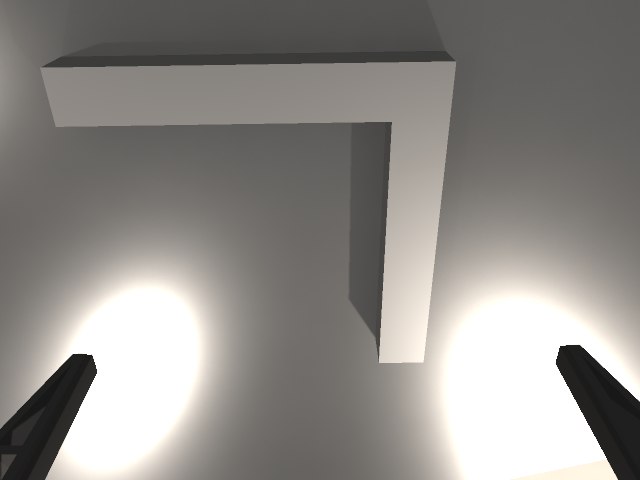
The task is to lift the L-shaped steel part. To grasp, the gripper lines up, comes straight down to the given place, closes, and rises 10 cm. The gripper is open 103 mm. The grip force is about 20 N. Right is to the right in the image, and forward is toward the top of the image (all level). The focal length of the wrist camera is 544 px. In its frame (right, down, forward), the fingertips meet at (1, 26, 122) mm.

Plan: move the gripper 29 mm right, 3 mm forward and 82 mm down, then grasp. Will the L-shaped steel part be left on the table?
No.

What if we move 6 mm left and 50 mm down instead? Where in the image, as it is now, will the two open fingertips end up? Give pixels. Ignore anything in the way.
(132, 247) and (473, 241)

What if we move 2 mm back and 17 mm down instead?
(121, 322) and (529, 315)

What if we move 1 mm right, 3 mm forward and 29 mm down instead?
(133, 278) and (520, 271)

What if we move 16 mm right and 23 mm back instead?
(182, 433) and (602, 426)

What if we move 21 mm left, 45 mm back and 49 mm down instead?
(110, 362) and (411, 356)
